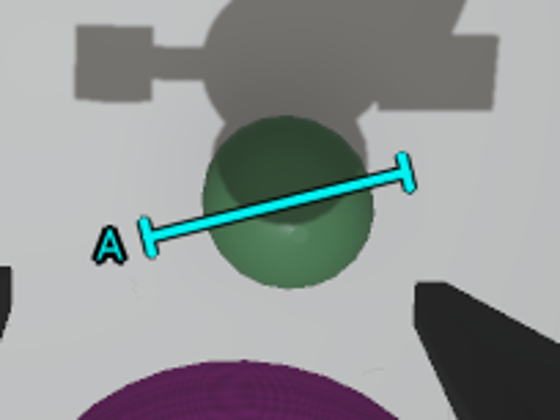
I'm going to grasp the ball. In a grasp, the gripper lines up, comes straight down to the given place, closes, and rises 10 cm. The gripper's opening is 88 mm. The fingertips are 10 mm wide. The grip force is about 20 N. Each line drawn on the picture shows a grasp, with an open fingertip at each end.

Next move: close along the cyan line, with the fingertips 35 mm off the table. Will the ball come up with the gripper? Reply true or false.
true
